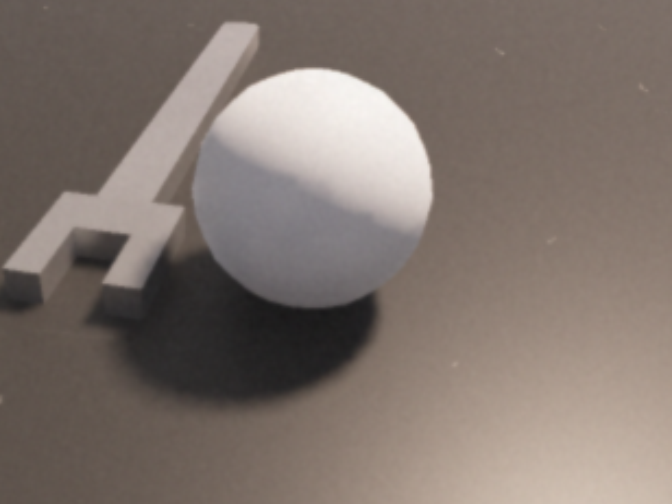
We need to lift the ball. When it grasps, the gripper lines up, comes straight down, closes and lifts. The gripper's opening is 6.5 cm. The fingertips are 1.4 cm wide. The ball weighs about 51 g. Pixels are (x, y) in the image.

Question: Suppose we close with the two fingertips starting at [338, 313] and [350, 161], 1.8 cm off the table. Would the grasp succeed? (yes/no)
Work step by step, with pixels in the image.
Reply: Way in: clear.
The fingers overlap it by 3.7 cm from their tips.
Width at the pads: 5.3 cm
Once gripped, the pads press on it about 10° from head-on.
Weight: about 51 g
Center of mass: [310, 189], 0.9 cm horizontally from the middle of where it's gripped
The pads can hold that.
Answer: yes
